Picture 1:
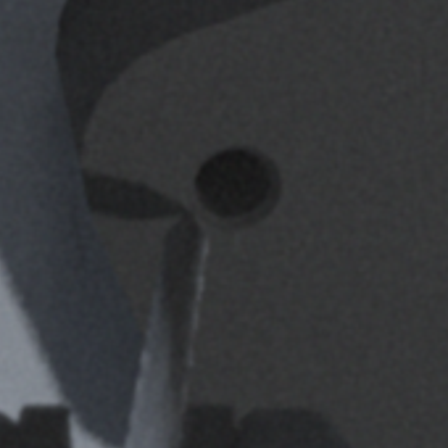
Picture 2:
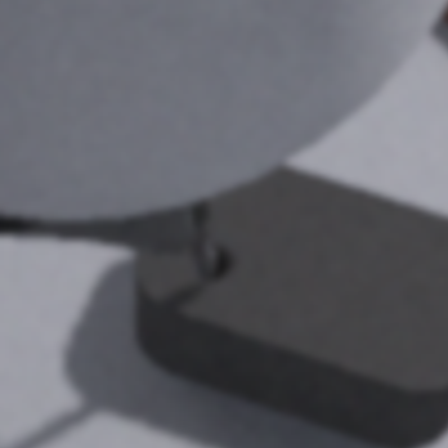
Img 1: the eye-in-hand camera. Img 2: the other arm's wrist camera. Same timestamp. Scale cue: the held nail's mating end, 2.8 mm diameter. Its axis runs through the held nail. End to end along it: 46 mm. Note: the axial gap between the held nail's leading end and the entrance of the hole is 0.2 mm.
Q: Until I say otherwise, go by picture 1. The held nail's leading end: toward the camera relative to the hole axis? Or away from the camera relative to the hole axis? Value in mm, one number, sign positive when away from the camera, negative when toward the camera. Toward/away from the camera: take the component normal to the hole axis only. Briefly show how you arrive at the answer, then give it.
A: Picture 1: tip at [190, 214], hole at [234, 188]
Picture 2: tip at [208, 281], hole at [212, 262]
Let g be the gap along the axis, d the offset away from picture 1's camera, and s the offset to the right in picture 1
s ≈ -3.3 mm
In picture 1 it looks 0.6 mm out along the axis: 0.47 g + 0.88 d + 0.02 s = 0.6
In picture 2 it looks -2.7 mm out along the axis: 0.54 g - 0.26 d + 0.8 s = -2.7
Solving: g = 0.2 mm, d = 0.6 mm
So: 0.6
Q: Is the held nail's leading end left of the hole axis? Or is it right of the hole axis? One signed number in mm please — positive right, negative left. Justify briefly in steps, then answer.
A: Tip at [190, 214], hole at [234, 188]
Gap along the axis ≈ 0.2 mm
Pushed straight in, it lands at [189, 212]
Its miss has a component of 49.8 px left
Scale that way ≈ 15.26 px/mm
Offset = 49.8 / 15.26 = 3.3 mm
So: -3.3
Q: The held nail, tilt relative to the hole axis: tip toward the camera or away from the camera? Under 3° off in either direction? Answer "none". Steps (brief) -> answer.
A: Tip at [190, 214]
20 mm back along its center line: [164, 374]
If it were straight, that would be at [240, 375]
The difference has a component of 20.8 px toward the camera
At about 14.7 px/mm, that's 20.8 / 14.7 = 1.4 mm
Its back end leans asin(1.4 / 20) = 4° that way, so its tip points away from the camera
So: Away
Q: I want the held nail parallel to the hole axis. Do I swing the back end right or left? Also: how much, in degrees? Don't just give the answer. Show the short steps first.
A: Tip at [190, 214]
20 mm back along its center line: [164, 374]
If it were straight, that would be at [240, 375]
The difference has a component of 71.3 px left
At about 17.53 px/mm, that's 71.3 / 17.53 = 4.1 mm
Its back end leans asin(4.1 / 20) = 12° that way, so its tip points right
So: Right, 12°
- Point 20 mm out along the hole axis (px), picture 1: [290, 346]
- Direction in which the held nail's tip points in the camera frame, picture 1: [0.00, -0.57, 0.82]
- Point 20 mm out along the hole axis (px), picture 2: [220, 179]
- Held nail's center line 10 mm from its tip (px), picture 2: [201, 253]
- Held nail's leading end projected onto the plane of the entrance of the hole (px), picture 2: [208, 282]
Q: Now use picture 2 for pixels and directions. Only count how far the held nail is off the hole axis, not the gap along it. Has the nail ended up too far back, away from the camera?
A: No
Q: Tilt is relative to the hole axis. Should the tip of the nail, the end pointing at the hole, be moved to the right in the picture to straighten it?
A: No
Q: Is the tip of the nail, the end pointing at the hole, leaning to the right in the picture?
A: Yes
